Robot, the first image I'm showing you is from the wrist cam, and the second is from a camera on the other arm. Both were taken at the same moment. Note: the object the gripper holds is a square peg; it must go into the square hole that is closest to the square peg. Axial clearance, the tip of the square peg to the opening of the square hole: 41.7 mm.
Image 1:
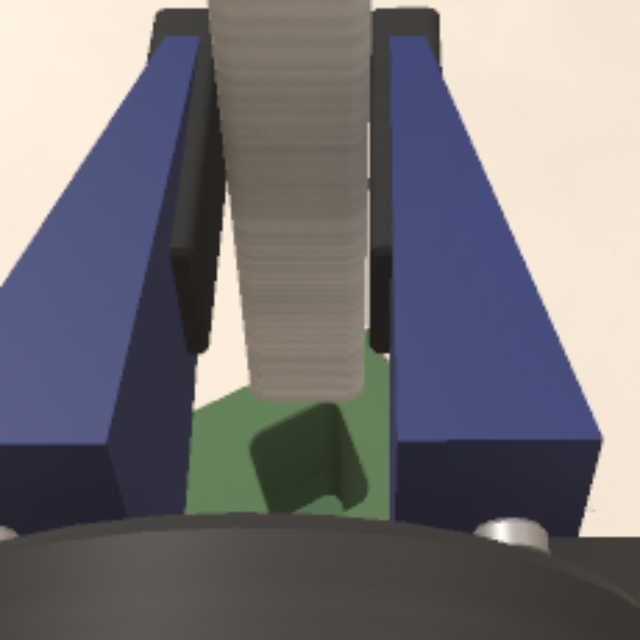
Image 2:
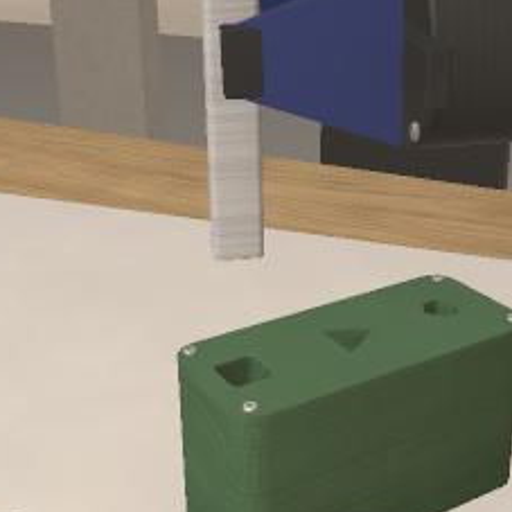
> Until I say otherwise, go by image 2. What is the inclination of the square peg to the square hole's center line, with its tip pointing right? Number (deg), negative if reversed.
0
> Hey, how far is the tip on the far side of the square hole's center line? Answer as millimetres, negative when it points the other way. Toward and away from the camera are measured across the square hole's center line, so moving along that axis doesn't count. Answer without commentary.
0.7
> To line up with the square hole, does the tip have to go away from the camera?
No
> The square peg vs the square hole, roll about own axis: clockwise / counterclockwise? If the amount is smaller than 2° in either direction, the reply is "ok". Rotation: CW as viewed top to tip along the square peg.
Clockwise
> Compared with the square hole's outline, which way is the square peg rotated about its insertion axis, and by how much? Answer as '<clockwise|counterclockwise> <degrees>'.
clockwise 24
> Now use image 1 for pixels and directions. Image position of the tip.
(308, 341)
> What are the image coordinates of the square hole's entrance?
(308, 467)
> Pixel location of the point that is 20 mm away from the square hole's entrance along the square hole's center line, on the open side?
(306, 414)
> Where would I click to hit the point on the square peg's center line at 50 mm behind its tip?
(300, 140)
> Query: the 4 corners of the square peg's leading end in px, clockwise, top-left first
(257, 284), (364, 284), (363, 402), (248, 402)
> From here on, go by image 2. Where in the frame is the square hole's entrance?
(244, 370)
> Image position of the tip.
(237, 249)
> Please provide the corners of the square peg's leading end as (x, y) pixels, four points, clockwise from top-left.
(210, 241), (259, 239), (265, 258), (213, 261)
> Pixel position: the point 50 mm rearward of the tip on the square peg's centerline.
(232, 88)
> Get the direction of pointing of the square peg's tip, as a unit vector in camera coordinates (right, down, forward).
[0.02, 0.93, 0.38]
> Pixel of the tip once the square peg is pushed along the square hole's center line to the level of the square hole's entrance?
(240, 369)
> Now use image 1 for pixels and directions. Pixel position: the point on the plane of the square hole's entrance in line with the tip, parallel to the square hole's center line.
(313, 460)
